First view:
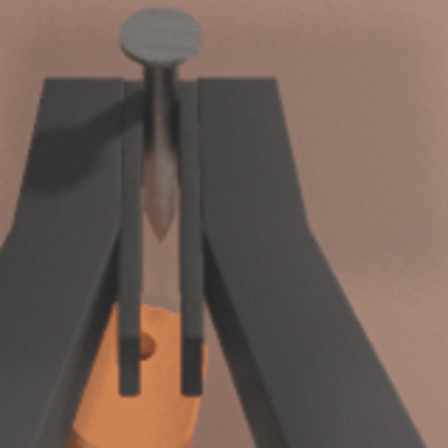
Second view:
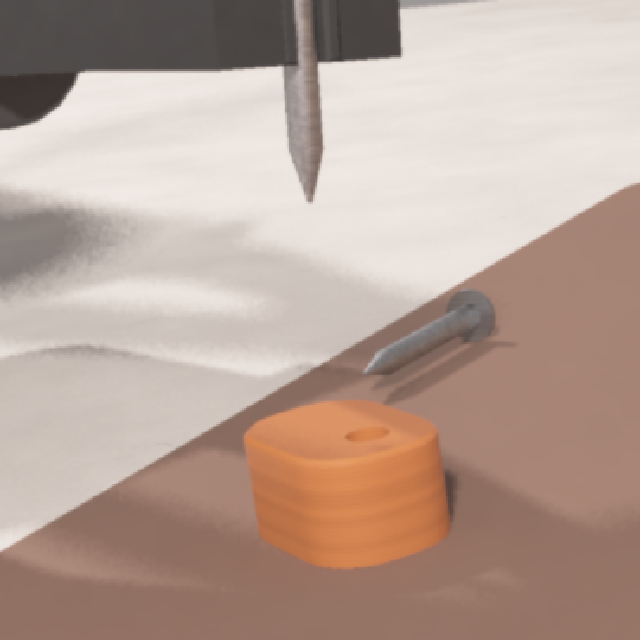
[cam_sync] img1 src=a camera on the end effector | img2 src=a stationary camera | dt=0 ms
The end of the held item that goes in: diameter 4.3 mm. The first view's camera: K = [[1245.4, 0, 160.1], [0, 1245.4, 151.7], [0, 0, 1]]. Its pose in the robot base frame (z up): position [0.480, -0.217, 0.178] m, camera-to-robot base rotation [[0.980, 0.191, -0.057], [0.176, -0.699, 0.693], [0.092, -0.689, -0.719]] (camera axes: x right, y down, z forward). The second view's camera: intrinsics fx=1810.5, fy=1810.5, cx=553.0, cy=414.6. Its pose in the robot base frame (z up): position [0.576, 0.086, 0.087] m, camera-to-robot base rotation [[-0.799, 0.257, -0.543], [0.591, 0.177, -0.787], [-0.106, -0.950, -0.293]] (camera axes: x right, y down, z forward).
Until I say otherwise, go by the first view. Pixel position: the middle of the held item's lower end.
(160, 241)
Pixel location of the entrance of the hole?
(137, 345)
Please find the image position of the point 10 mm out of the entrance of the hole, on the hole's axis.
(143, 306)
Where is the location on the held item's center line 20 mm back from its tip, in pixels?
(160, 136)
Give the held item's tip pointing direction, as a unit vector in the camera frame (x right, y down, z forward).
[0.00, 0.69, 0.72]
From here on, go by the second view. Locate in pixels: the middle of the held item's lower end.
(310, 202)
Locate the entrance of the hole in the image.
(367, 434)
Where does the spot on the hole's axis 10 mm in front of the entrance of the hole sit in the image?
(356, 358)
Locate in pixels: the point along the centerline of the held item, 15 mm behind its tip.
(301, 78)
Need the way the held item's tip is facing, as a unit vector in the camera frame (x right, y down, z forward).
[0.04, 0.97, 0.23]
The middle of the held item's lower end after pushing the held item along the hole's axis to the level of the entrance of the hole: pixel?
(344, 432)
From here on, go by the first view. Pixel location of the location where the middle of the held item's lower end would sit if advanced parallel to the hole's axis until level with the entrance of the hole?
(142, 366)
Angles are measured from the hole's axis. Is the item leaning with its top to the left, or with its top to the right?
Top to the left
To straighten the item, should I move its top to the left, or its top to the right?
Top to the right
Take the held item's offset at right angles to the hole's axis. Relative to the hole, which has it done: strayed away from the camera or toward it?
toward
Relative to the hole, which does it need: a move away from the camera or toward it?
away
